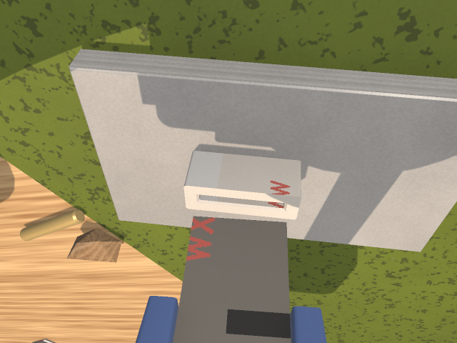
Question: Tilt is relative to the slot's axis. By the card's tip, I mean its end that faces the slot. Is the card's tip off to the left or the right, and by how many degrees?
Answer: The left, 2.6°

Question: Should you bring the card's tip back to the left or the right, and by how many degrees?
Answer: The right, 2.6°

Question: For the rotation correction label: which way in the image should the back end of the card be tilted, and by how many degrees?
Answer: Left, 2.6°

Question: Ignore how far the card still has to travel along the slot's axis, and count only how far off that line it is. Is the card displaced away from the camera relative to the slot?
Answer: No

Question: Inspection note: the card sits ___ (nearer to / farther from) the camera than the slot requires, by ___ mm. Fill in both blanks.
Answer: Nearer to, 5 mm

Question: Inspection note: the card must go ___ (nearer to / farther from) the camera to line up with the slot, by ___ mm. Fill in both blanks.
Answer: Farther from, 5 mm
